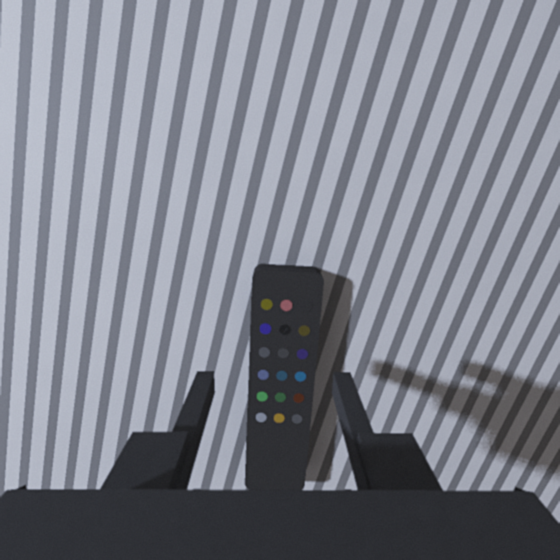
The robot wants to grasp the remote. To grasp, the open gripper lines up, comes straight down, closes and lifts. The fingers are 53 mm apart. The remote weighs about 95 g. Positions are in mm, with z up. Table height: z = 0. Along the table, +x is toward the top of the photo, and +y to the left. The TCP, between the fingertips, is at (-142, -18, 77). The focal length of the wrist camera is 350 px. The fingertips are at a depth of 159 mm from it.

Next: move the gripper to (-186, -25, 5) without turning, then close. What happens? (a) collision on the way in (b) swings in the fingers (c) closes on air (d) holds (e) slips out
d

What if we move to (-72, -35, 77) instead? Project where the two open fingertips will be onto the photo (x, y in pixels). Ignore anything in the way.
(248, 225) and (381, 227)

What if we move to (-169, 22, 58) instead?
(147, 407) and (248, 408)
